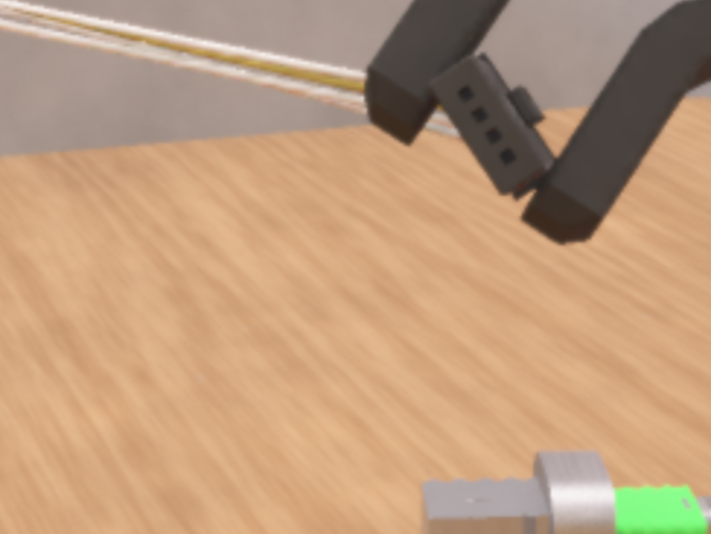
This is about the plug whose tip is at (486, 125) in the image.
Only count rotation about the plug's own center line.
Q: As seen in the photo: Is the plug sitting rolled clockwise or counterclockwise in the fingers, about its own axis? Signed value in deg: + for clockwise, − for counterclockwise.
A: +23
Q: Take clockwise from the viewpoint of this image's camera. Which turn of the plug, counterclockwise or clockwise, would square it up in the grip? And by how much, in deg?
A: counterclockwise, 23 degrees
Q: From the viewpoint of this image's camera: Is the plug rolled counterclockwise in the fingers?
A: no
